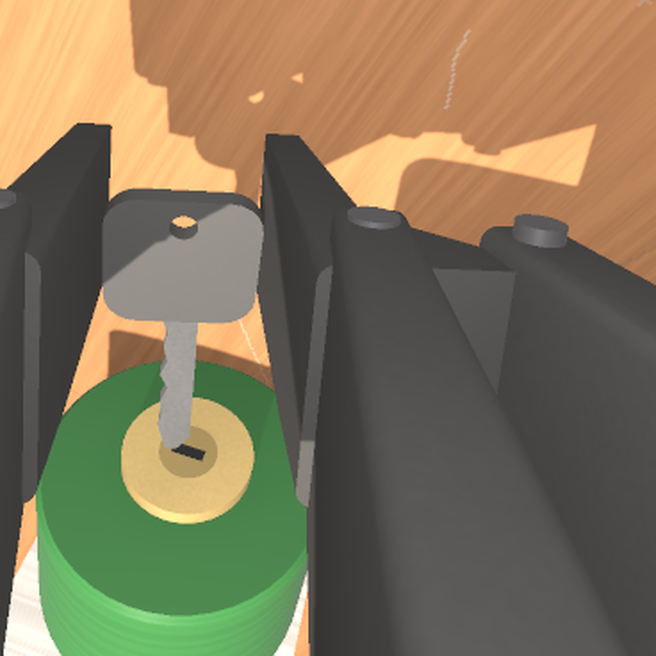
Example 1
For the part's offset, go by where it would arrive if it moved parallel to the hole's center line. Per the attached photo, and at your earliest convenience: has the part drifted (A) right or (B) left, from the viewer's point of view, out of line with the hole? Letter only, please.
B
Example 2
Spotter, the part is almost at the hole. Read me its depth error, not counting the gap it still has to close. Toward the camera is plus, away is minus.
+14.4 mm
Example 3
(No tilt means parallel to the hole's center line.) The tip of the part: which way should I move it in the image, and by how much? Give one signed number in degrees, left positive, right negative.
2°
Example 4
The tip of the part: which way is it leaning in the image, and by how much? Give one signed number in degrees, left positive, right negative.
-2°
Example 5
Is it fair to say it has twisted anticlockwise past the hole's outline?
Yes
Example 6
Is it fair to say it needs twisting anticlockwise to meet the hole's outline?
No
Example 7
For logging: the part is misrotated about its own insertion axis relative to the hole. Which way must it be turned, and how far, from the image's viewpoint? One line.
clockwise 18 degrees
